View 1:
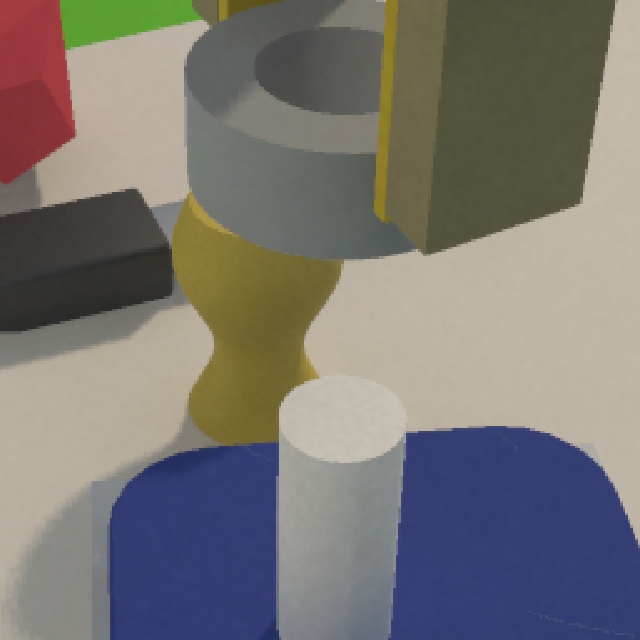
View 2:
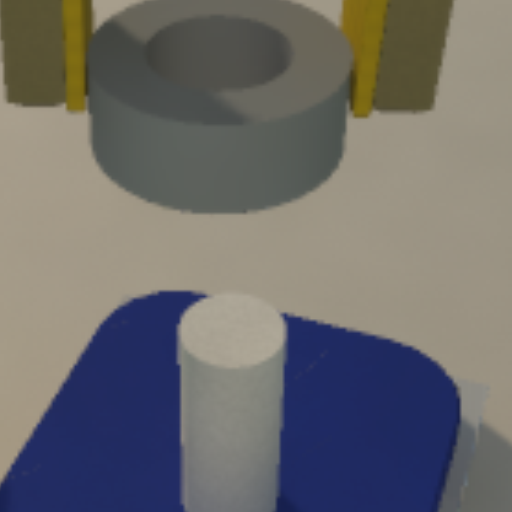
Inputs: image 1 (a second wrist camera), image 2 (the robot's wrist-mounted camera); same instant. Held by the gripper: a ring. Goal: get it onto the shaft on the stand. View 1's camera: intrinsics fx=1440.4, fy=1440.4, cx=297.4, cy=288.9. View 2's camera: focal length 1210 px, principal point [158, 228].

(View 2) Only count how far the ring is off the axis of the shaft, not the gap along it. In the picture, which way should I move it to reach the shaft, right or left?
right
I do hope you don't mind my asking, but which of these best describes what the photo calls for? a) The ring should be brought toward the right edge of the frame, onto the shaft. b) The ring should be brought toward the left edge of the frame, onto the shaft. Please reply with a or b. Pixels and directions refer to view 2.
a
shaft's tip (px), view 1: [342, 417]
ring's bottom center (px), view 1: [336, 173]
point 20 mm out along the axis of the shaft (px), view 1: [349, 241]
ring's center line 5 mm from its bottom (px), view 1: [338, 121]
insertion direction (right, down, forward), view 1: [-0.01, 0.79, 0.61]
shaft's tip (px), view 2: [232, 329]
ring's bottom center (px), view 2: [217, 139]
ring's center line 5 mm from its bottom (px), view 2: [218, 95]
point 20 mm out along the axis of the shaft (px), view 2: [234, 184]
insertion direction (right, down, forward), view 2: [0.03, 0.78, 0.63]
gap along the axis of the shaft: 26 mm
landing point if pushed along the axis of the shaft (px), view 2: [216, 332]
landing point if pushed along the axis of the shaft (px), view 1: [328, 407]
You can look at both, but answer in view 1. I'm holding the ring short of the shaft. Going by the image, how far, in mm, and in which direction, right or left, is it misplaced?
1 mm, left
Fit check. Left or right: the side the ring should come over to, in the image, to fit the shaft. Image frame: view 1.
Right
